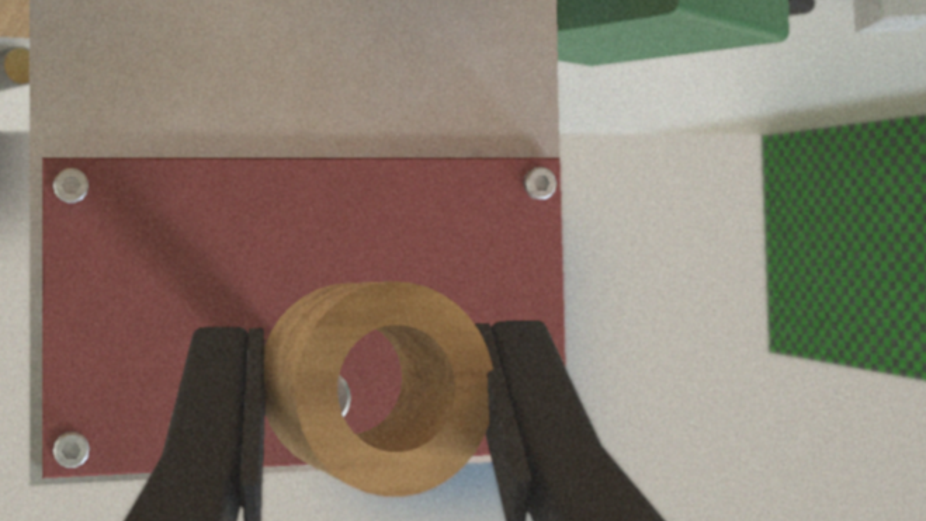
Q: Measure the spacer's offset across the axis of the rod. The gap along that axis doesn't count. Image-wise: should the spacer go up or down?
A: Down

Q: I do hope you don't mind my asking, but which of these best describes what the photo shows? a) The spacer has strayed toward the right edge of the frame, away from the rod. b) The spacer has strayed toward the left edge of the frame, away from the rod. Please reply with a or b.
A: a

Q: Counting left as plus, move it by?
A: 3.1 mm

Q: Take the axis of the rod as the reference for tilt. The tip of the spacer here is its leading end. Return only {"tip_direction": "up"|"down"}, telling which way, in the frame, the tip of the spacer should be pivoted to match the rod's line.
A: {"tip_direction": "up"}

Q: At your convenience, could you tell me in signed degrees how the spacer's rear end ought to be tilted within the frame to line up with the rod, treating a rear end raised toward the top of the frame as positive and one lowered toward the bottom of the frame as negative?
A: -4°

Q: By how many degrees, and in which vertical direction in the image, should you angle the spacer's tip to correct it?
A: 4° up

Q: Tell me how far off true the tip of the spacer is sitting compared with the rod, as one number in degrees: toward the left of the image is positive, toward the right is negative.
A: 5°
